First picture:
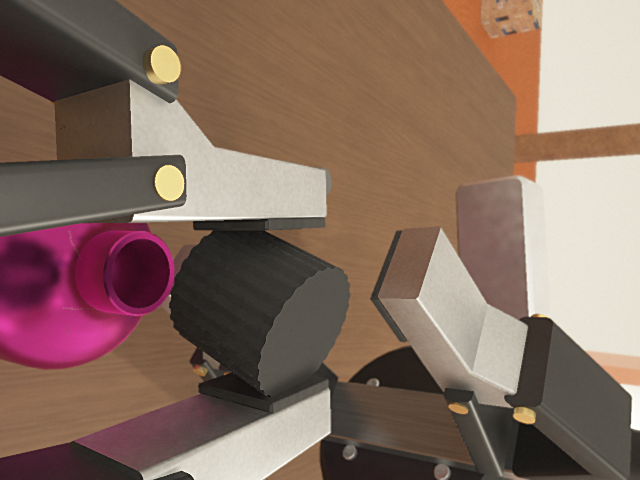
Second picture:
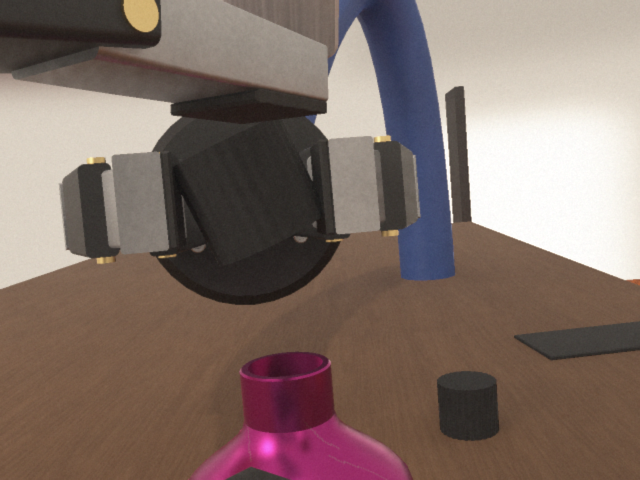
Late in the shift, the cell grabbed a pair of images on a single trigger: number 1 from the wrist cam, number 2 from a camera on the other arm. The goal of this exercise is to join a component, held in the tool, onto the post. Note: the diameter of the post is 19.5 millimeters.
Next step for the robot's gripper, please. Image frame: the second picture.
Swing the component's tail end 22° right and 2° away from the camera, pivoting on its leading end. Shift the component 2.1 mm toward the camera. Then push it straight on.
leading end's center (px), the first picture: (221, 281)
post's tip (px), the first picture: (142, 273)
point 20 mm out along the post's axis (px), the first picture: (203, 277)
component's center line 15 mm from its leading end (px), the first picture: (278, 315)
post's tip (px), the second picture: (285, 364)
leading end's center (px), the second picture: (272, 236)
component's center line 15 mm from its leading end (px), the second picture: (240, 173)
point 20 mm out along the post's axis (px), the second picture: (277, 272)
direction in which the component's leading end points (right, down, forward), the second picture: [0.44, 0.89, 0.15]
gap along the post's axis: 27.3 mm
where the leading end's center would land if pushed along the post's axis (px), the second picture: (283, 361)
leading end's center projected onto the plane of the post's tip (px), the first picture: (134, 275)
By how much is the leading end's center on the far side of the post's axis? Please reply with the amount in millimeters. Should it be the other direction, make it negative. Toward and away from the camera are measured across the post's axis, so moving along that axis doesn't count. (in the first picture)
-2.0
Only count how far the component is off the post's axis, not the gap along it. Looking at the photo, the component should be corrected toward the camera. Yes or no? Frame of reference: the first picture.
No
